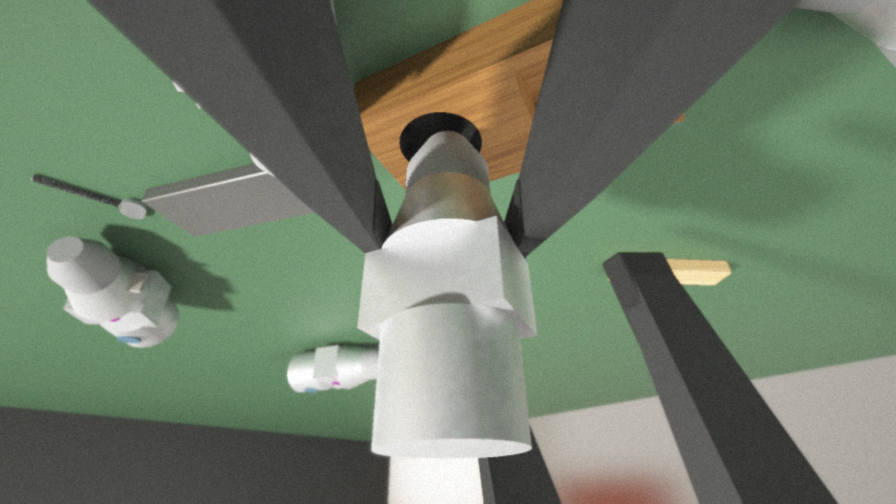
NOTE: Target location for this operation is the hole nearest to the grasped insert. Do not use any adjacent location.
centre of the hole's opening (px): (440, 144)
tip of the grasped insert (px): (447, 147)
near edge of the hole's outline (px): (440, 111)
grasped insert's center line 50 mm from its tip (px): (449, 267)
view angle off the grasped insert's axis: 45°
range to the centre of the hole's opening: 15.9 cm
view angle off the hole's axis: 45°
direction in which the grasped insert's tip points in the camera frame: [-0.01, -0.85, 0.52]
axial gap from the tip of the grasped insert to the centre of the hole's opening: 1.2 mm
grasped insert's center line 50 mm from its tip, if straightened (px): (448, 267)
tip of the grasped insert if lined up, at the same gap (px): (440, 147)
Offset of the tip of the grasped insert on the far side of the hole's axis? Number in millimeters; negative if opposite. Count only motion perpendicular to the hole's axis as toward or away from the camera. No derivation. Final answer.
0.1
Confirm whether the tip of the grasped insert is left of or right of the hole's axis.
right
